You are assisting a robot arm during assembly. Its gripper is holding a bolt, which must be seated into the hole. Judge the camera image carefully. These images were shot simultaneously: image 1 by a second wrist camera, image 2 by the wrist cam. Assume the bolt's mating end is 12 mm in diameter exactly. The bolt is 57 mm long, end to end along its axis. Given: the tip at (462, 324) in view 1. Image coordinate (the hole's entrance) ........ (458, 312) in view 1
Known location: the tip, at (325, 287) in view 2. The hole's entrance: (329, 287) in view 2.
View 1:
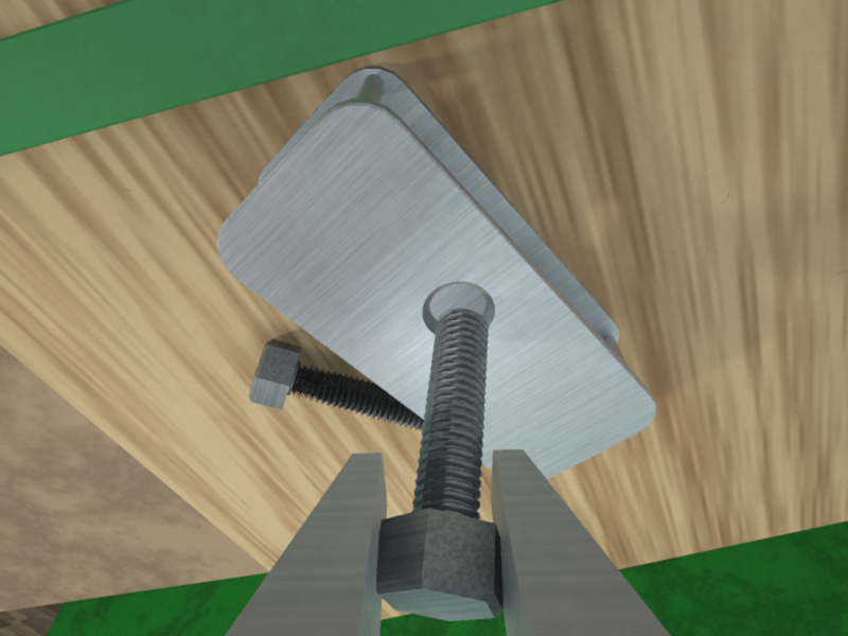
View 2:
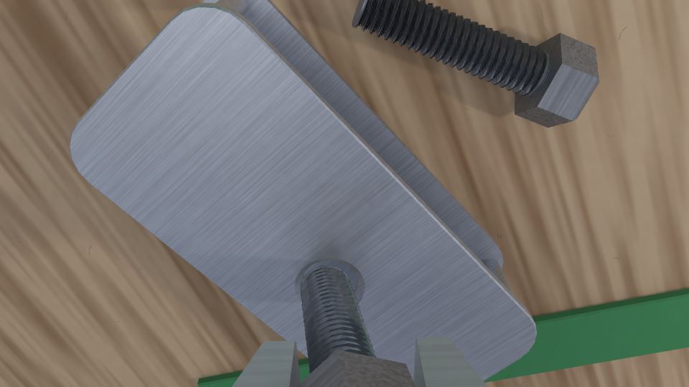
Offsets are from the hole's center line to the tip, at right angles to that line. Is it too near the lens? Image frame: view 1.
No
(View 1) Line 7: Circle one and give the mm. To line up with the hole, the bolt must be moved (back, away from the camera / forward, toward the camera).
Forward, toward the camera, 1.8 mm
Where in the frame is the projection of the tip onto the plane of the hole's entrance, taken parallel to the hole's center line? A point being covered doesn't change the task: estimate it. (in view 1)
(461, 318)
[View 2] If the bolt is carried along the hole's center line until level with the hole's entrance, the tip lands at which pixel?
(326, 281)
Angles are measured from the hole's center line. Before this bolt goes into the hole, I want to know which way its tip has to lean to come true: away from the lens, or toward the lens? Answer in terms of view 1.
Away from the lens
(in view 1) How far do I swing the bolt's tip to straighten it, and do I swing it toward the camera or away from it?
12°, away from the camera
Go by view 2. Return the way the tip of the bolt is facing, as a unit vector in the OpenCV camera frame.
[-0.12, -0.24, 0.96]
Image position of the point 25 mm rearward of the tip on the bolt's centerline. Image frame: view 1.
(453, 421)
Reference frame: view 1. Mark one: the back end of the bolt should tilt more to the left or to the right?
right
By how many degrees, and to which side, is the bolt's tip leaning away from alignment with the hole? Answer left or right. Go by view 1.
8 degrees, right
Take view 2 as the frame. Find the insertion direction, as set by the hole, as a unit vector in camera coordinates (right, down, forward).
[0.00, -0.45, 0.89]
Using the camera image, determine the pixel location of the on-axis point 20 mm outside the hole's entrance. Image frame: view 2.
(327, 346)
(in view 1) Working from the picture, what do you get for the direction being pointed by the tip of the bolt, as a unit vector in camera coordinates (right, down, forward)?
[0.12, -0.74, 0.66]
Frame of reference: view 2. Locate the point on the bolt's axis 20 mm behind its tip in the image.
(334, 328)
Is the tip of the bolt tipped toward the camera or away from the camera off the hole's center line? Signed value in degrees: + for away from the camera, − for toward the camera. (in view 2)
13
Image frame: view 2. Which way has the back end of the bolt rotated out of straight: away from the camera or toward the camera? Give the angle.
Toward the camera, 13°
